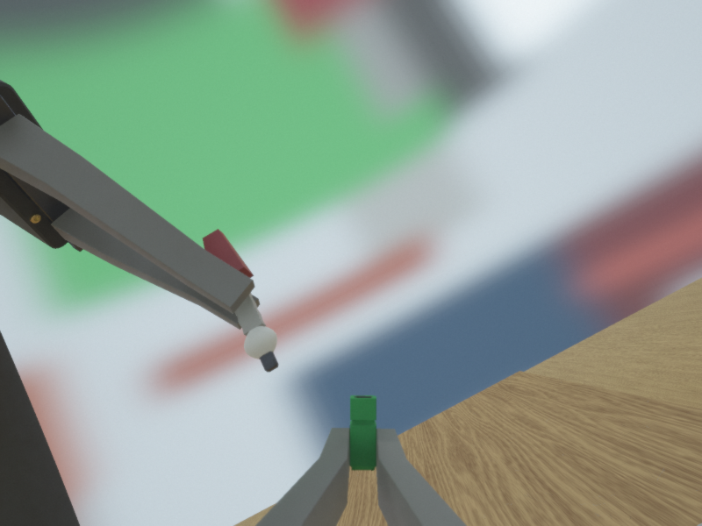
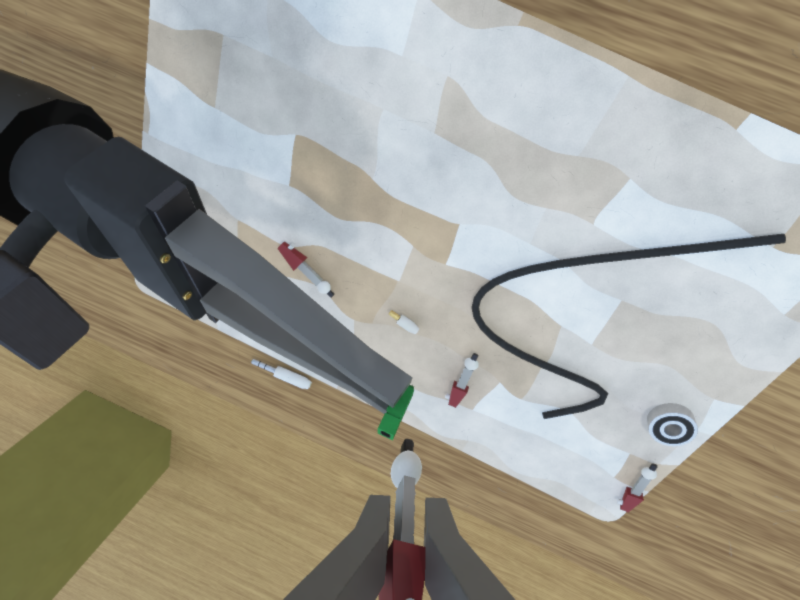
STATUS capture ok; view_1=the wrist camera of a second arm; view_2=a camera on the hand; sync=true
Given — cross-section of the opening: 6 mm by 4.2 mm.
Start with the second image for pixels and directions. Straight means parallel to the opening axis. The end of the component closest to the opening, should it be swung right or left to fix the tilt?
It should be swung right.
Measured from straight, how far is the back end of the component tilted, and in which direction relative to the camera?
31°, toward the camera
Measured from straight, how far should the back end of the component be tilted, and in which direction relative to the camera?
31°, away from the camera
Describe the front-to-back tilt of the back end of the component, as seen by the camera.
Leaning toward the camera
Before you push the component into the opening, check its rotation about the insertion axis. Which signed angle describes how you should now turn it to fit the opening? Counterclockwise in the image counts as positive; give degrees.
+7°
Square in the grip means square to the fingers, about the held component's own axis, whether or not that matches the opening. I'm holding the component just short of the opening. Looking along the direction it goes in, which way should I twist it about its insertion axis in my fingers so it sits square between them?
Counterclockwise
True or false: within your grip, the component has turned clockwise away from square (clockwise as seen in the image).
True
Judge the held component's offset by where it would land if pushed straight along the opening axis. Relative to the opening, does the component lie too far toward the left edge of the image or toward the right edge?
It lies too far toward the right edge.
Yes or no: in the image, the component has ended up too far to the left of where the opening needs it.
No
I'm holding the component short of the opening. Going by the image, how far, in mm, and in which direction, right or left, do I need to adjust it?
9 mm, left
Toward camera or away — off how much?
35 mm toward the camera.
